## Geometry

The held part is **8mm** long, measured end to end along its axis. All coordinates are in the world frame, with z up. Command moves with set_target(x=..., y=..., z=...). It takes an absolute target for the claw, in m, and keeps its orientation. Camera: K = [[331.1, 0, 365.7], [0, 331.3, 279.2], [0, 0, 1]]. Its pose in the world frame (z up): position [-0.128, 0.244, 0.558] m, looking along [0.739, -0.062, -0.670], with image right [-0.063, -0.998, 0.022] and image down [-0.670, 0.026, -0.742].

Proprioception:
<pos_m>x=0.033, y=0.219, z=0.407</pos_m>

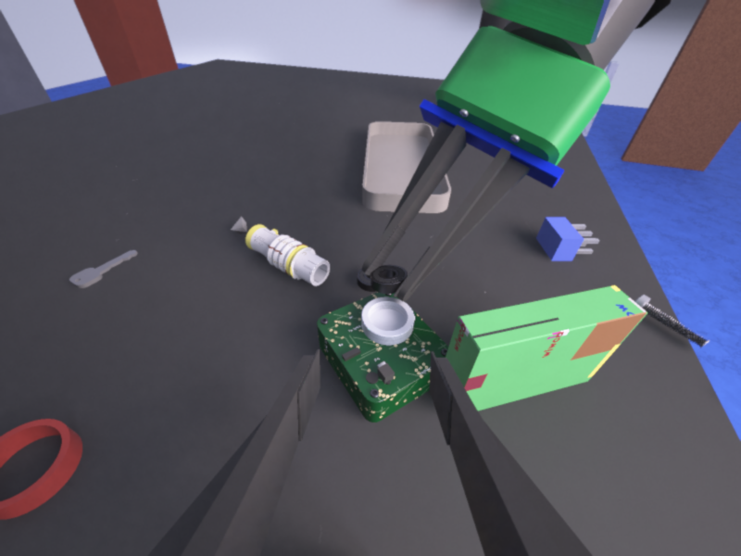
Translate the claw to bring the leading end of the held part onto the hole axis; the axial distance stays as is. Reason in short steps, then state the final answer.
Now at x=0.033, y=0.219, z=0.407
Move by x=-0.021, y=0.003, z=0.000
x: 0.033 - 0.021 = 0.012
y: 0.219 + 0.003 = 0.222
z: 0.407 + 0.000 = 0.407
So: set_target(x=0.012, y=0.222, z=0.407)
